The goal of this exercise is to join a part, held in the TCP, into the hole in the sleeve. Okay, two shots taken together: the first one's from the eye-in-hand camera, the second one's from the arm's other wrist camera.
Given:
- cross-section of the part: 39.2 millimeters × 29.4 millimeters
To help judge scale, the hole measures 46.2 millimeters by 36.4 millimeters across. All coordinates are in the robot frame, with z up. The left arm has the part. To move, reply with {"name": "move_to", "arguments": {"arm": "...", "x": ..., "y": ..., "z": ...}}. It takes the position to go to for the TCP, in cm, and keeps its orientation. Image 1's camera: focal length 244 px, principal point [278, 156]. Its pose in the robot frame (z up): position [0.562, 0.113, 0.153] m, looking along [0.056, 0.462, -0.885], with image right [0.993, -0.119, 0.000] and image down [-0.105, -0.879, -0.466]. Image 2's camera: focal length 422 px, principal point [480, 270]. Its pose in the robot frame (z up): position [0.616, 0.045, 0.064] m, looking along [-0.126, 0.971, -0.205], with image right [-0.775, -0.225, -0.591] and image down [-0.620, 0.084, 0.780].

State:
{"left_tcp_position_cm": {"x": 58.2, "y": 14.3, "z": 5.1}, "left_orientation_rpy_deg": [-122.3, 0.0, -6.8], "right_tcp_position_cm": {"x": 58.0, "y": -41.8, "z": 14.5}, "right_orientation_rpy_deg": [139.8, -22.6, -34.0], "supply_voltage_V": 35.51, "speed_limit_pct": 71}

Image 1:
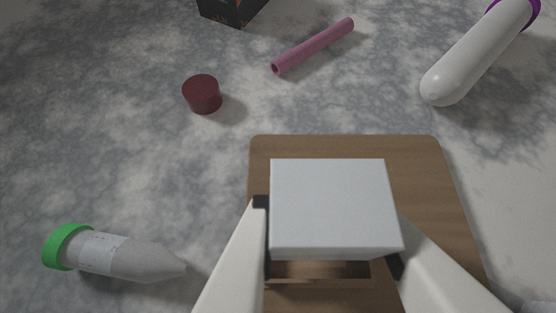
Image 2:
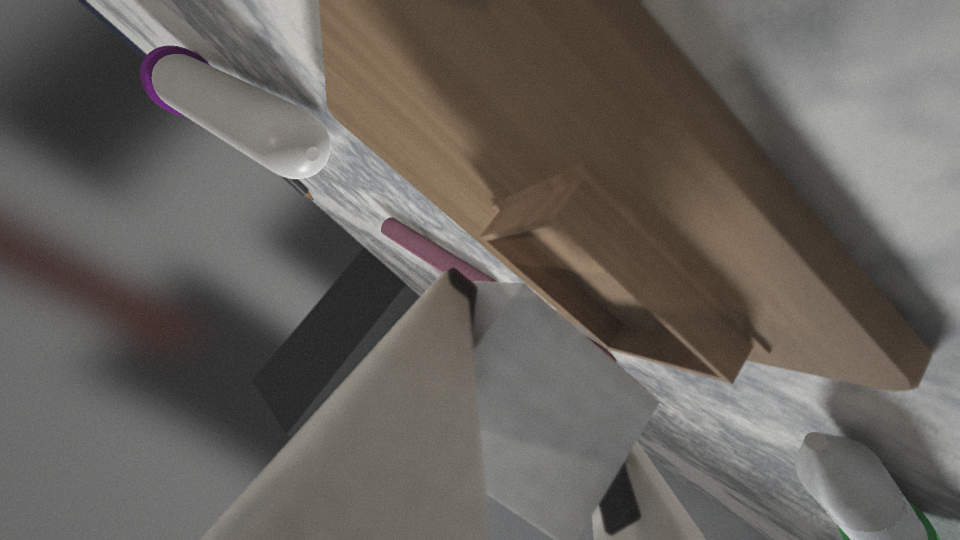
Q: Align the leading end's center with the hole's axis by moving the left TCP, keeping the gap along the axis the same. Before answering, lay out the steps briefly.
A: Now at {"x": 58.2, "y": 14.3, "z": 5.1}
Move by {"x": 0.0, "y": -0.3, "z": 0.0}
x: 58.2 + 0.0 = 58.2
y: 14.3 - 0.3 = 14.0
z: 5.1 + 0.0 = 5.1
Answer: {"name": "move_to", "arguments": {"arm": "left", "x": 58.2, "y": 14.0, "z": 5.1}}
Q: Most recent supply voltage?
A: 35.51 V
